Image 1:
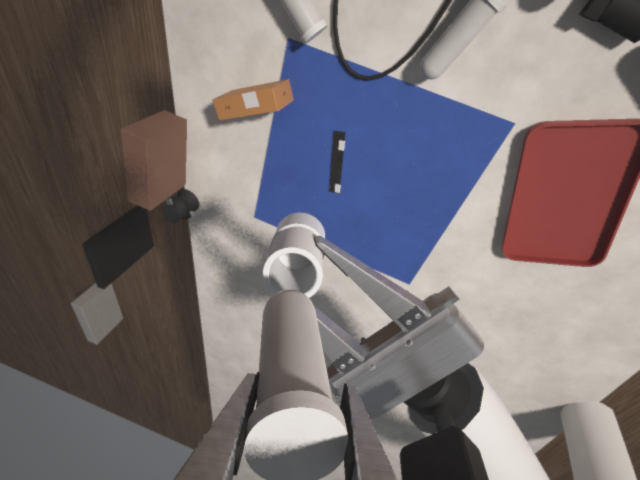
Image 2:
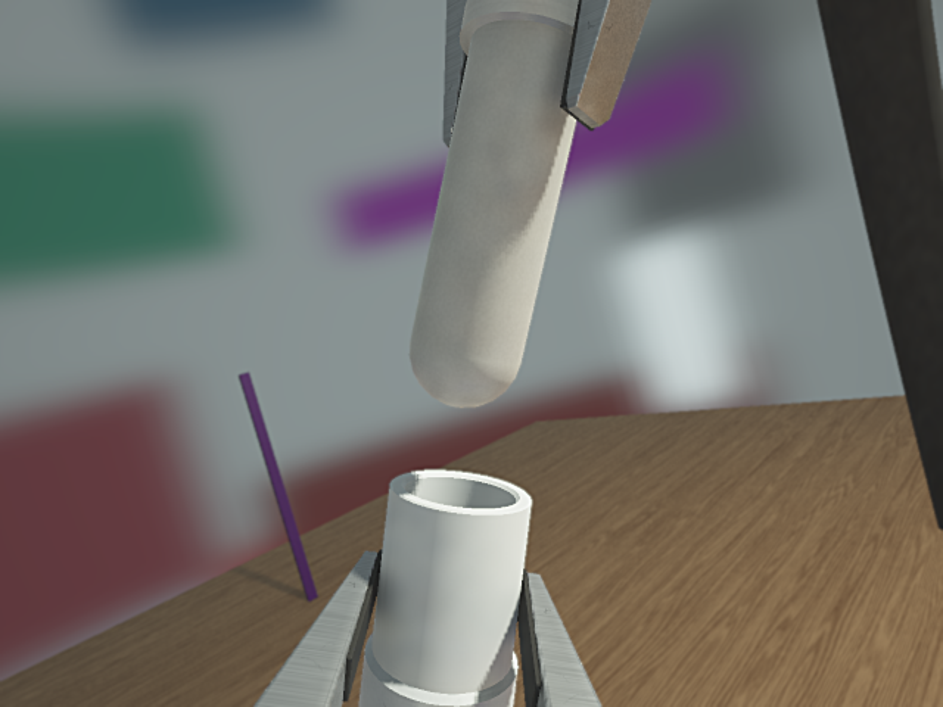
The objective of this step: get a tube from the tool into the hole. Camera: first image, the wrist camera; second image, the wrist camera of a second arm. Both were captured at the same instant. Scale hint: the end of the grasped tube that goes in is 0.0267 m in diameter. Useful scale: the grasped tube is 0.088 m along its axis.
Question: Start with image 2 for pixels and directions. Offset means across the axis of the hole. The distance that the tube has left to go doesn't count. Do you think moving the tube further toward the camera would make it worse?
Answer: Yes
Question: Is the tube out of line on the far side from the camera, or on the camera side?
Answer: On the camera side, 4.4 mm.
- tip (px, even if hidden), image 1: [288, 302]
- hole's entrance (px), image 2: [460, 489]
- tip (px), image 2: [453, 404]
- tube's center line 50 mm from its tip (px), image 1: [292, 364]
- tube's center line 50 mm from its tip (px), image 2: [499, 195]
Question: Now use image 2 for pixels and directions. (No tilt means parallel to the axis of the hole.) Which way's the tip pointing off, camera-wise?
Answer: Away from the camera.
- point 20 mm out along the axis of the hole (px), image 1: [289, 291]
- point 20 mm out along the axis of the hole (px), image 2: [470, 409]
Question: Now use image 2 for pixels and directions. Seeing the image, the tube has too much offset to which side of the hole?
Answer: The left
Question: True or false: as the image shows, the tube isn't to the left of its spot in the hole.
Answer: False
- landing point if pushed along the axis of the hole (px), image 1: [292, 284]
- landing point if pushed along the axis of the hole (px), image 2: [443, 492]
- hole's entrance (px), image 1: [292, 275]
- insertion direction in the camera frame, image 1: [0.04, -0.35, 0.94]
